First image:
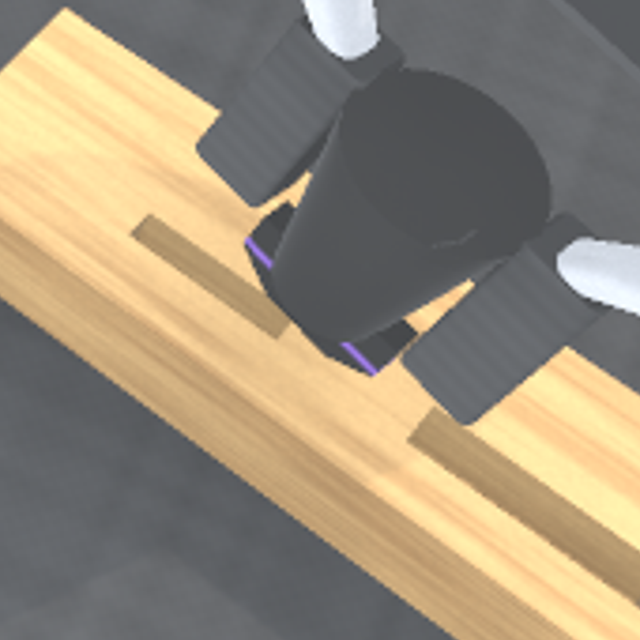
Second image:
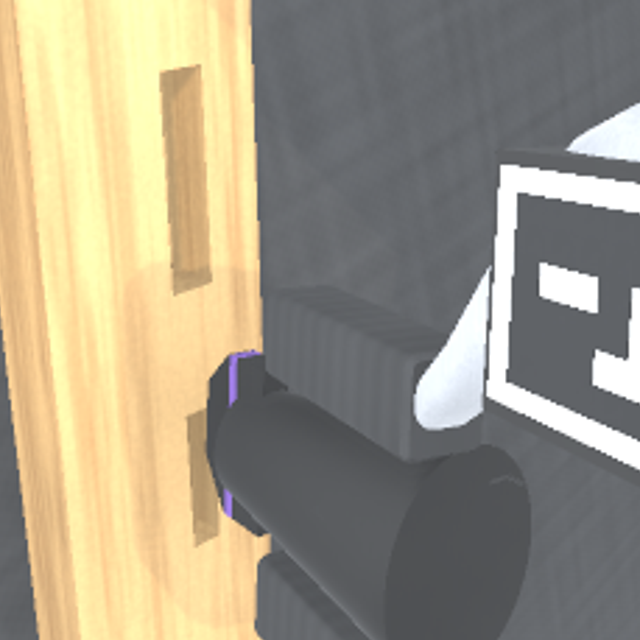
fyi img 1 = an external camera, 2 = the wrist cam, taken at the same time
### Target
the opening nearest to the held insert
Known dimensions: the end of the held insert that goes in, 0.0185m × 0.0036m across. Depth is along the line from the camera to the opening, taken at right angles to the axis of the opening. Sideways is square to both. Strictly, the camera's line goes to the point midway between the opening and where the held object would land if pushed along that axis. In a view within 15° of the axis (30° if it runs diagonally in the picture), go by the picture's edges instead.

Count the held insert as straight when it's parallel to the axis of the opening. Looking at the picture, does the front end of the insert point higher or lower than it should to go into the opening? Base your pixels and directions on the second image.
lower

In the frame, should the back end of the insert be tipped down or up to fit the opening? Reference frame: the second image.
down

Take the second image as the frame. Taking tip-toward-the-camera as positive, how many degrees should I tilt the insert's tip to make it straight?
4.6 degrees

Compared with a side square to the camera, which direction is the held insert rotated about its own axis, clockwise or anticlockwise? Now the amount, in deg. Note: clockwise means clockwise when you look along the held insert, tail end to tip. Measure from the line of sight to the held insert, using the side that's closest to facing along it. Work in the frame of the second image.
anticlockwise, 34.0°

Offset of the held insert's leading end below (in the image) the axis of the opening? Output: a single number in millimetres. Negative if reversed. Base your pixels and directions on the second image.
-6.5

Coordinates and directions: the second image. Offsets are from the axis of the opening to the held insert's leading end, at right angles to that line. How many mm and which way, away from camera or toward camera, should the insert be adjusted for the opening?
7.9 mm away from the camera.

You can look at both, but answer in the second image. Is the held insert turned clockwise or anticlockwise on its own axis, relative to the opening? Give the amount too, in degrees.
clockwise, 10.1°
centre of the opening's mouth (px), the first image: (211, 275)
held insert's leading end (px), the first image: (299, 320)
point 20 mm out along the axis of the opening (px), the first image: (263, 177)
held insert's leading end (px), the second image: (212, 415)
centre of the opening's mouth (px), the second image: (203, 477)
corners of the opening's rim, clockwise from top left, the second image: (186, 416), (213, 404), (219, 534), (194, 548)
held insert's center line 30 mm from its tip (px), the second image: (412, 535)
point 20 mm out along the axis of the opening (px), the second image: (316, 573)
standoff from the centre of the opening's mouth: 2.7 mm
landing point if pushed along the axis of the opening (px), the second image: (199, 405)
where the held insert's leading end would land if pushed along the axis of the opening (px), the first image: (292, 332)

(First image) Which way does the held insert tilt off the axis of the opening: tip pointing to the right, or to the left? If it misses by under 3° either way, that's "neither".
left

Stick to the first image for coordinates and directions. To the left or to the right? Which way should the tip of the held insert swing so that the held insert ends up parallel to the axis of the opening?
right
